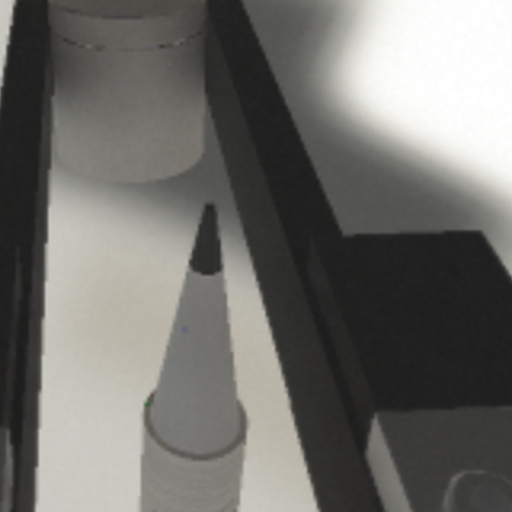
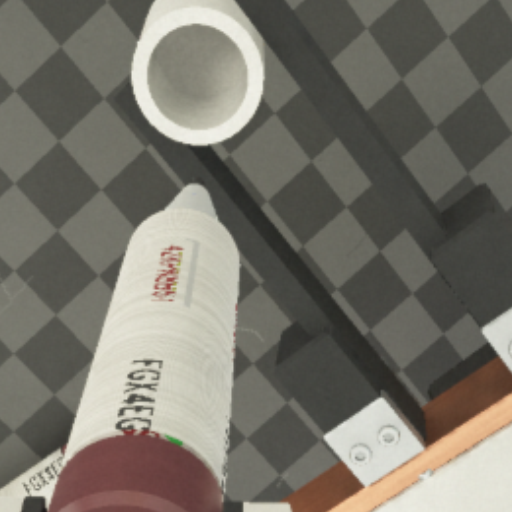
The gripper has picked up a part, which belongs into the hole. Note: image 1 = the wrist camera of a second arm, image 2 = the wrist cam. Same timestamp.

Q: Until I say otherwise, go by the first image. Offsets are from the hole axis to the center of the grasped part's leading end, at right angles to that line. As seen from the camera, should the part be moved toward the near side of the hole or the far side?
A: far

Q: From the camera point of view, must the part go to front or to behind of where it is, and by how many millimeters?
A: To behind, 12 mm

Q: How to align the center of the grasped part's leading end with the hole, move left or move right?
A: Left

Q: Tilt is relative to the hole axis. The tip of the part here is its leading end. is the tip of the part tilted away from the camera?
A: no

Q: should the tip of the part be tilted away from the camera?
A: yes

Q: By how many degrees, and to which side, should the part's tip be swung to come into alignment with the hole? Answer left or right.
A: 2 degrees, left

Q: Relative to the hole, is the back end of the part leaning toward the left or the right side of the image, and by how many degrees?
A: Toward the left side, 2 degrees

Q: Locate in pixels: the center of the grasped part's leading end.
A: [210, 206]

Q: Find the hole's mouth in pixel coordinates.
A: [129, 146]

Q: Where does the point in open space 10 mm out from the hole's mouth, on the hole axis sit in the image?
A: [130, 197]

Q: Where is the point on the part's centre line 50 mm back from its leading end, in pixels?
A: [193, 437]

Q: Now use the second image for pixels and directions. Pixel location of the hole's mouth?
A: [197, 78]

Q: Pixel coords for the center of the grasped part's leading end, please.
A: [198, 180]

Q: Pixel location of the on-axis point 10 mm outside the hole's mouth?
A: [194, 94]

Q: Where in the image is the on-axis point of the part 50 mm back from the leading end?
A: [180, 276]

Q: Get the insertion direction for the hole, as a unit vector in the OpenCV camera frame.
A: [0.01, -0.62, 0.79]

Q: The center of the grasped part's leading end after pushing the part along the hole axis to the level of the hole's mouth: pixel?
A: [199, 173]

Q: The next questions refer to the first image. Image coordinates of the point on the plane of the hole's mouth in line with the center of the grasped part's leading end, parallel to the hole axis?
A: [210, 183]
